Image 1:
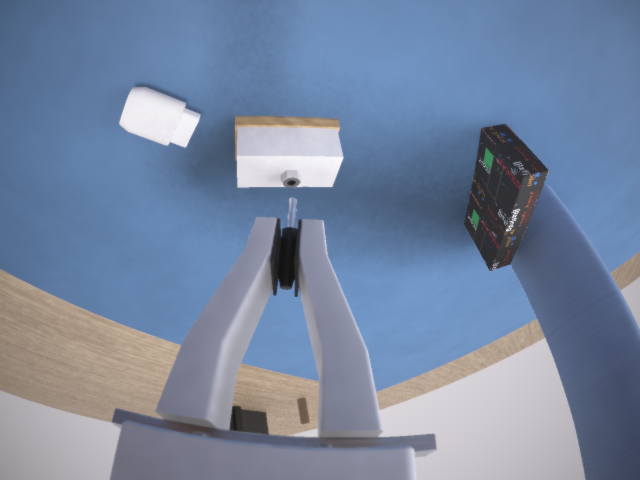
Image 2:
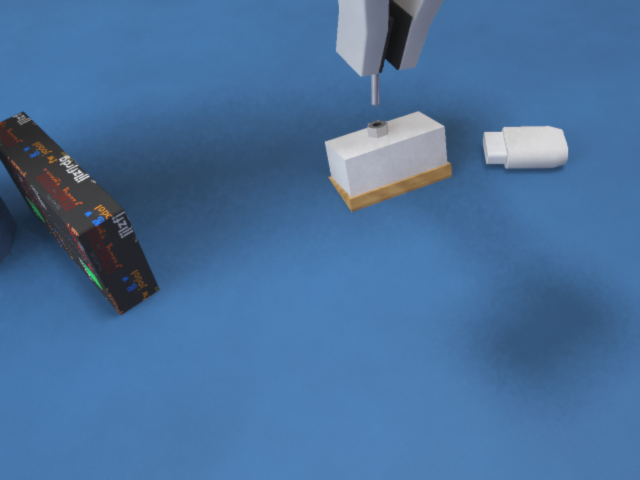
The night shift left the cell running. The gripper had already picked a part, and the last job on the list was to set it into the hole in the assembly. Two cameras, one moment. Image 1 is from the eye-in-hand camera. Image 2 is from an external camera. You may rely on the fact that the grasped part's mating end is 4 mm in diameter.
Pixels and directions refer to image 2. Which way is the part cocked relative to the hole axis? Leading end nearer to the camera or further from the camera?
Nearer
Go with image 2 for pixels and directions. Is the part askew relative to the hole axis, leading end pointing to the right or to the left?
Left
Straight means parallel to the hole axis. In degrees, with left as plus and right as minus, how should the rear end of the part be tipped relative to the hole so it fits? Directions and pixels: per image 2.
+8°
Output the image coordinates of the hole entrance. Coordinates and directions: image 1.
[291, 182]
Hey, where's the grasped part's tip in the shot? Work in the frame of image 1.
[293, 198]
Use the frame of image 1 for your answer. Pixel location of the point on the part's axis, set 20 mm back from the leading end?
[290, 234]
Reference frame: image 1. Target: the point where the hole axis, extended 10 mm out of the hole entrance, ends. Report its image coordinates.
[293, 198]
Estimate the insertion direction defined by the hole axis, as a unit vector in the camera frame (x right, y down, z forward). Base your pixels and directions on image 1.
[-0.13, -0.89, 0.43]
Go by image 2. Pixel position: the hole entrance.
[377, 124]
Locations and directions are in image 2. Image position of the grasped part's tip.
[375, 104]
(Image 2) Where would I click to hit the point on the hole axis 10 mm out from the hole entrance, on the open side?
[374, 105]
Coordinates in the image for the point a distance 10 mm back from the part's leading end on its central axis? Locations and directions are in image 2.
[375, 83]
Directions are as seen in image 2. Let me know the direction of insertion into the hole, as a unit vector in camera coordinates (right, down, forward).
[0.18, 0.82, 0.54]
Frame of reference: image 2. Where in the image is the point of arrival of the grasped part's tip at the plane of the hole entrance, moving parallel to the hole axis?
[377, 124]
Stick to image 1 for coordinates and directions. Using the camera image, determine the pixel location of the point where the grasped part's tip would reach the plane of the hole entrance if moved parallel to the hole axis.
[291, 182]
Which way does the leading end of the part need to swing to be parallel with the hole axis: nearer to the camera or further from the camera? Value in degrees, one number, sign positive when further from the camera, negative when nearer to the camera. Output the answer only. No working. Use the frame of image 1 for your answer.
0
